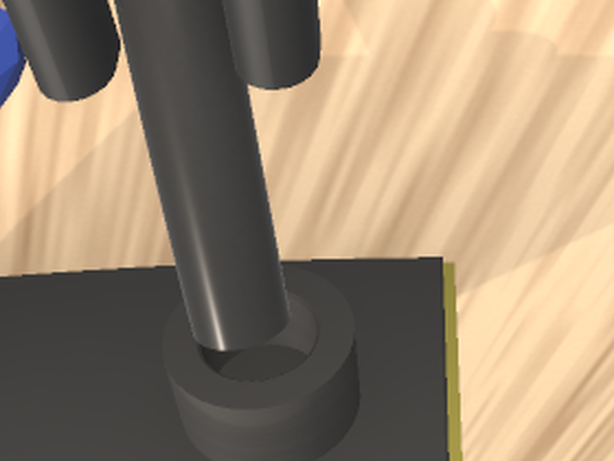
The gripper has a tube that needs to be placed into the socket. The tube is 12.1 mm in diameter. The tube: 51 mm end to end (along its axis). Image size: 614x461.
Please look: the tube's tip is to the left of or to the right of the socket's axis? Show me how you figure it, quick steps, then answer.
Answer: Tip at (241, 322), socket at (257, 332)
Gap along the axis ≈ 4.7 mm
Pushed straight in, it lands at (246, 347)
Its miss has a component of 13.7 px to the left
Scale that way ≈ 7.97 px/mm
Offset = 13.7 / 7.97 = 1.7 mm
Answer: left
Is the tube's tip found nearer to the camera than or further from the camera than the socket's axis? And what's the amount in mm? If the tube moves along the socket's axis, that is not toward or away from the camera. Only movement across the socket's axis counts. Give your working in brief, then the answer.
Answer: Tip at (241, 322), socket at (257, 332)
Gap along the axis ≈ 4.7 mm
Pushed straight in, it lands at (246, 347)
Its miss has a component of 12.1 px nearer to the camera
Scale that way ≈ 5.86 px/mm
Offset = 12.1 / 5.86 = 2.1 mm
Answer: nearer, 2.1 mm
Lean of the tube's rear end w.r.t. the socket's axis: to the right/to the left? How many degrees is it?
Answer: left, 1°
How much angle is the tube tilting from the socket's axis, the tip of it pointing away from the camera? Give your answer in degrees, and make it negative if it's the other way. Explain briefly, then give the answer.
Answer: If it were straight, the tube would be seen about 43° from end-on
It's seen about 60° from end-on
Its rear end leans 60 - 43 = 17° further from the camera, so its tip points nearer to the camera
Answer: -17
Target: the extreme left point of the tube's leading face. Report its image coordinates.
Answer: (193, 333)
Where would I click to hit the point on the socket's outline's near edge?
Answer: (266, 376)
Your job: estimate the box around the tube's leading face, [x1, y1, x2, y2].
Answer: [192, 296, 290, 350]
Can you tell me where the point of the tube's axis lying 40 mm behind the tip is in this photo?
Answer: (174, 7)
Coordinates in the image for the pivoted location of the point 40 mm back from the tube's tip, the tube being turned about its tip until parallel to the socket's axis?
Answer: (188, 46)
